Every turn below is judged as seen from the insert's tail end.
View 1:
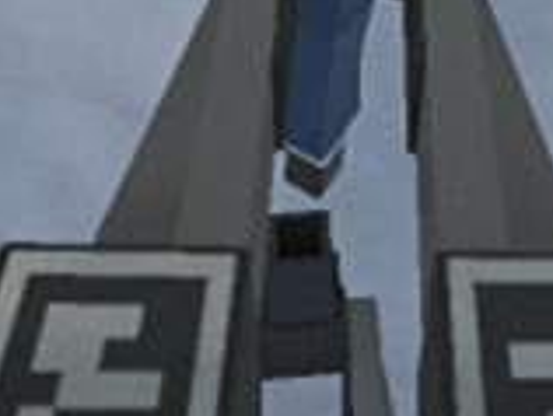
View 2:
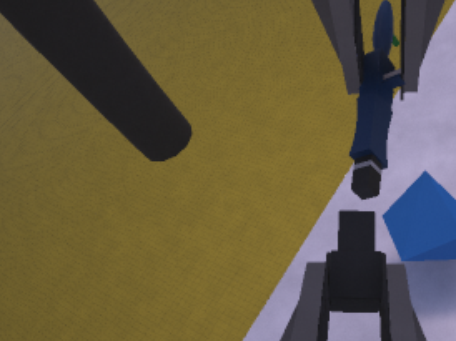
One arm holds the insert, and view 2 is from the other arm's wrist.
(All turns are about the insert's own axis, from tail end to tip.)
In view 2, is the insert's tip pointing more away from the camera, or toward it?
Toward

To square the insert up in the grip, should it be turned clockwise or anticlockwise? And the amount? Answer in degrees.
28.9 degrees anticlockwise
